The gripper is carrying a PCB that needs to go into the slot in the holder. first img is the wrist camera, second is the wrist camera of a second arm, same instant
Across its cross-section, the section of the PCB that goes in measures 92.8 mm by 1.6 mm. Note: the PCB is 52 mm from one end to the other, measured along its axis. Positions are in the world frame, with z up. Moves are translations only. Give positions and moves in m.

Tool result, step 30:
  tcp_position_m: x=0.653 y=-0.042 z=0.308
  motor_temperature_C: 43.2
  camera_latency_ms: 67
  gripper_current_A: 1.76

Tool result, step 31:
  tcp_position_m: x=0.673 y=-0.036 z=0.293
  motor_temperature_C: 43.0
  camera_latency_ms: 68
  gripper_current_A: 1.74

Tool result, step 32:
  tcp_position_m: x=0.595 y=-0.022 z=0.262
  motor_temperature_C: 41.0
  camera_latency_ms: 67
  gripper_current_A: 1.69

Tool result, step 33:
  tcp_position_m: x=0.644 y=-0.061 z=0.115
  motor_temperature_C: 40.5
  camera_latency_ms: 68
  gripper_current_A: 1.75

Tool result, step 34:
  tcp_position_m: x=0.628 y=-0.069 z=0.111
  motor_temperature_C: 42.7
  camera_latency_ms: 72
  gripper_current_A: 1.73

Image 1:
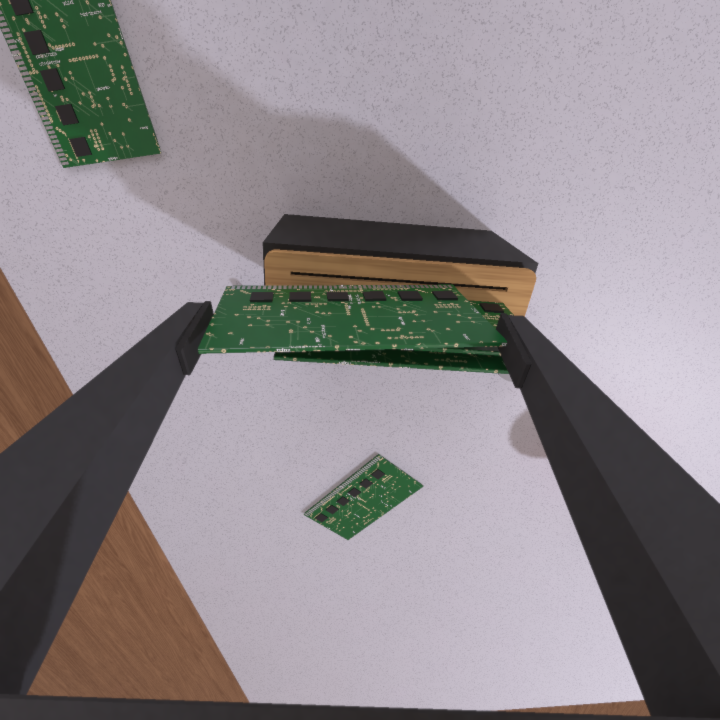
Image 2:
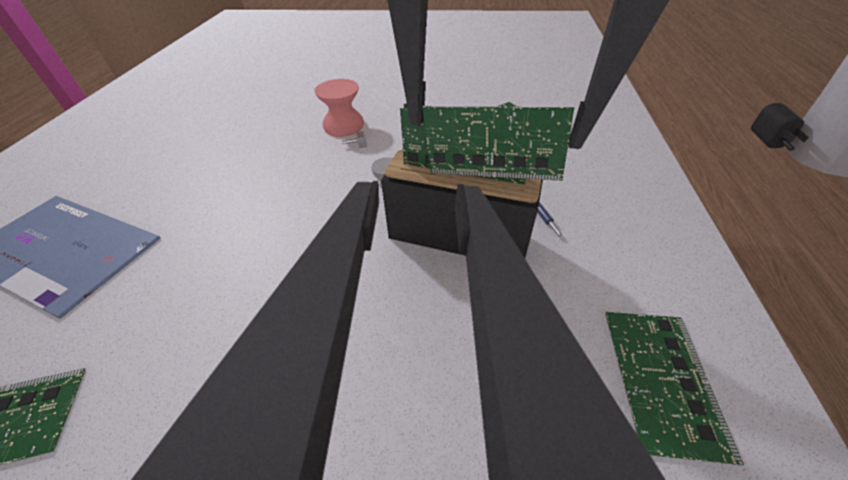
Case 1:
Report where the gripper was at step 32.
x=0.595 y=-0.022 z=0.262
